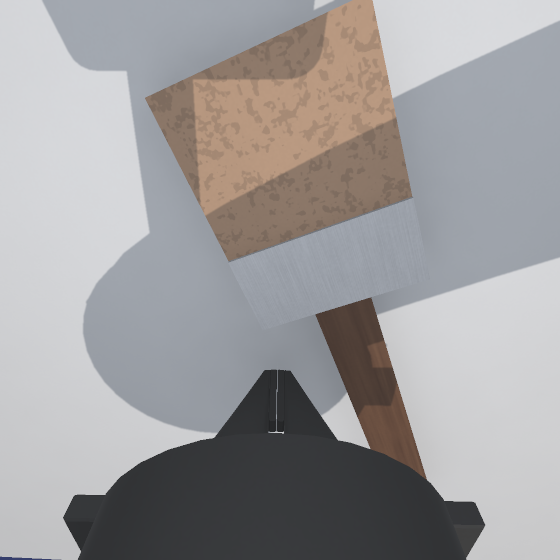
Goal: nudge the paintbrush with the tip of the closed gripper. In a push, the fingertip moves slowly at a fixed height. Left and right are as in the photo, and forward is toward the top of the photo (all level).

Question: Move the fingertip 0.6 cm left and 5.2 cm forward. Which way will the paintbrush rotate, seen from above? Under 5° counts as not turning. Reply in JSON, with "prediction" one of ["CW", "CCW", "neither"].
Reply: {"prediction": "CW"}

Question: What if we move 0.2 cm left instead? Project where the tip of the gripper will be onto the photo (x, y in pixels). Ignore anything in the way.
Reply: [271, 374]
